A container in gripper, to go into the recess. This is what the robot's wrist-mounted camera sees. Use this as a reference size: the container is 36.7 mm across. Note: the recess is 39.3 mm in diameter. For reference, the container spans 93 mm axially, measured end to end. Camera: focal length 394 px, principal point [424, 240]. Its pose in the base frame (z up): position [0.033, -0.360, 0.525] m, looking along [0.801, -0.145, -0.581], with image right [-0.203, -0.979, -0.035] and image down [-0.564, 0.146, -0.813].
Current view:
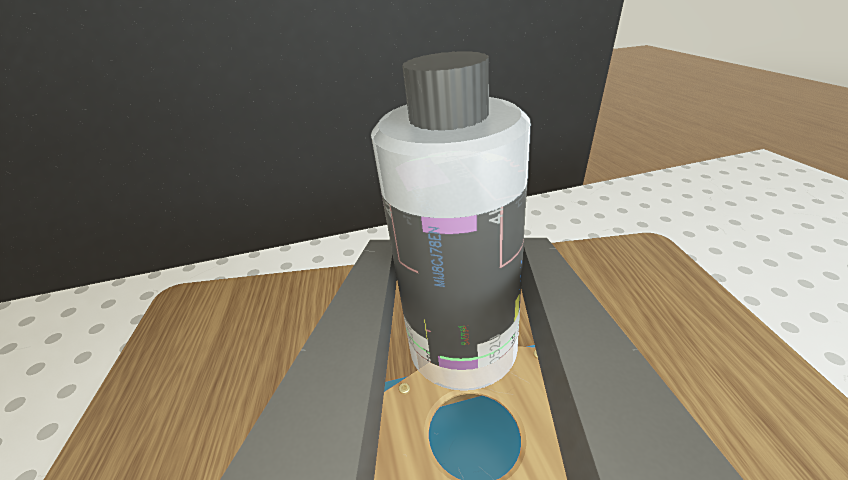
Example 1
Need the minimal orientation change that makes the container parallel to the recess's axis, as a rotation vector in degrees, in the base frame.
[3, -1, 0]
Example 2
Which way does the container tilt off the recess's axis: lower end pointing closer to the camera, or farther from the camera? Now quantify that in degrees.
0.0°
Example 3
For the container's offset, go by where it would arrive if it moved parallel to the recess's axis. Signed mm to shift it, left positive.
-6.1 mm
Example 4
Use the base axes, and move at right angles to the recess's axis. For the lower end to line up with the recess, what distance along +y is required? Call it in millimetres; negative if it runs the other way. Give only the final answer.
-5.7
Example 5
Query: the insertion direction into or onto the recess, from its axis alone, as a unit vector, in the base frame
[0.00, 0.00, -1.00]
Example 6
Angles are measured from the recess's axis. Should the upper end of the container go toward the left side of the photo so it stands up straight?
No
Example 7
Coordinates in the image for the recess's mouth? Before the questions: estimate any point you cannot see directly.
[474, 432]
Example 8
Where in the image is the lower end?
[463, 347]
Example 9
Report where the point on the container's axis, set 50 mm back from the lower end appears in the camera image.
[455, 227]
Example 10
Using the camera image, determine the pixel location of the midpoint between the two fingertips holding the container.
[457, 252]
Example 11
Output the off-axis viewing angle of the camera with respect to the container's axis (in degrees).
39.5°
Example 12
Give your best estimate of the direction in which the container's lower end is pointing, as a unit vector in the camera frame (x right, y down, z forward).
[0.10, 0.81, 0.57]
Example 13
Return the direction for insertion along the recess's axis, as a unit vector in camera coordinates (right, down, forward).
[0.03, 0.81, 0.58]
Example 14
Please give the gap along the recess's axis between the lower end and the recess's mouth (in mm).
55.0 mm
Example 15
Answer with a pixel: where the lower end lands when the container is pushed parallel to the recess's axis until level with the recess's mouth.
[460, 430]
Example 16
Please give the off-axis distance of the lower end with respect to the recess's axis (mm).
6.1 mm
